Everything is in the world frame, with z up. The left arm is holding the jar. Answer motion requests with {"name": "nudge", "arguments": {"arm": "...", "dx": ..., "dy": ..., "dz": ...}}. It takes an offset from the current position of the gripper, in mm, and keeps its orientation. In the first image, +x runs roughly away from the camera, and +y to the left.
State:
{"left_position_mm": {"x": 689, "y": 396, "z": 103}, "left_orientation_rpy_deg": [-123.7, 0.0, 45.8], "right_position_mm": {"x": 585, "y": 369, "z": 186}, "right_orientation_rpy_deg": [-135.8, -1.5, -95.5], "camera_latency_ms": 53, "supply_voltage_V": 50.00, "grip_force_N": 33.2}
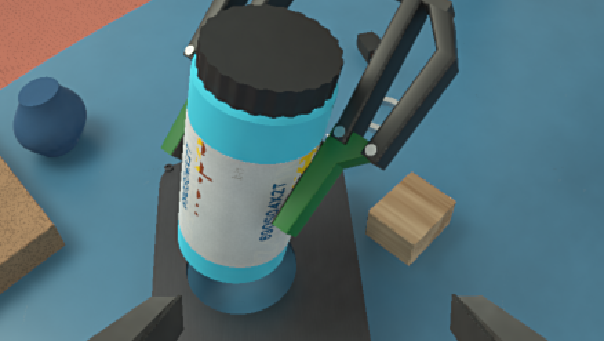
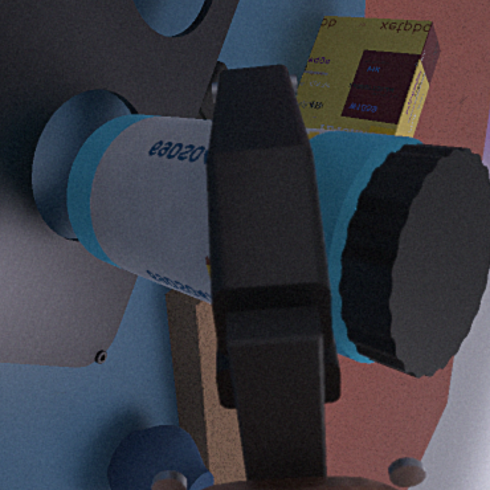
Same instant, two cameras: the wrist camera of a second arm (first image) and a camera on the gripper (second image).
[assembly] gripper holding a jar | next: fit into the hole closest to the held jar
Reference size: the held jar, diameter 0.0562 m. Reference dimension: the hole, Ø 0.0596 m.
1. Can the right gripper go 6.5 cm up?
{"name": "nudge", "arguments": {"arm": "right", "dx": 0, "dy": 0, "dz": 65}}
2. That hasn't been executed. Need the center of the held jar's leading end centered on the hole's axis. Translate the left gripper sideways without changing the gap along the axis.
{"name": "nudge", "arguments": {"arm": "left", "dx": -5, "dy": -3, "dz": 0}}
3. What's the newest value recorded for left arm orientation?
[-123.7, 0.0, 45.8]
